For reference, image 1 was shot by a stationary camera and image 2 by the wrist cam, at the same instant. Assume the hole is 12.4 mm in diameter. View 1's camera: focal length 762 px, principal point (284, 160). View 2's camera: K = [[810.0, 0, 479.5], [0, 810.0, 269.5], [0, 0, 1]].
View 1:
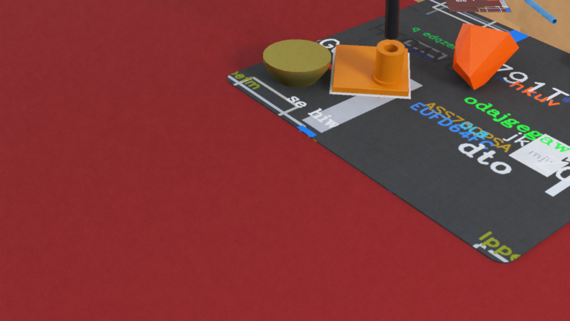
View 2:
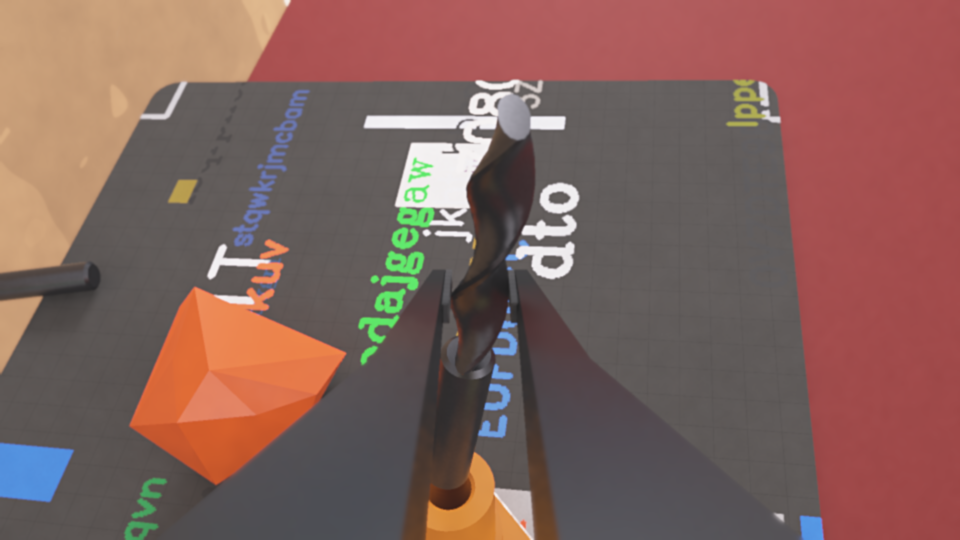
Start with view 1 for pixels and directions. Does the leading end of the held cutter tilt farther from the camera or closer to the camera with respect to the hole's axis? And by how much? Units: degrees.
8° farther
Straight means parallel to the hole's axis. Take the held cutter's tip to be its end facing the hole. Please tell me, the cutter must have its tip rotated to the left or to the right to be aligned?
To the left.
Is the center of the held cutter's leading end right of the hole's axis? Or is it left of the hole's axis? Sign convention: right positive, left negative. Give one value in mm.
-0.8
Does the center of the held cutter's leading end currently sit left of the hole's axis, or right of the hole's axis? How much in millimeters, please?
0.8 mm left
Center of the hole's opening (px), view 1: (390, 47)
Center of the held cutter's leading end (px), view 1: (391, 36)
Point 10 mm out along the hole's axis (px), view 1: (392, 37)
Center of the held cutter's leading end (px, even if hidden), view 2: (446, 470)
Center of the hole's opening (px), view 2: (448, 487)
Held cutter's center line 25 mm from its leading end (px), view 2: (456, 418)
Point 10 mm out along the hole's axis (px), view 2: (446, 469)
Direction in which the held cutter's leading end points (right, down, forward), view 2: [-0.12, 0.67, 0.73]
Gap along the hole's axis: 11.4 mm
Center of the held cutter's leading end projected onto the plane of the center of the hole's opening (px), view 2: (448, 490)
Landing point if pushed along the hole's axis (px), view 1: (390, 47)
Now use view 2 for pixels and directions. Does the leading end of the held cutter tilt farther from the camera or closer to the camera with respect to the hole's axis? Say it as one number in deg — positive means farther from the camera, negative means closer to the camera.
-1
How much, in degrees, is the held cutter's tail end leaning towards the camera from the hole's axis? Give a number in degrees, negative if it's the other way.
-1
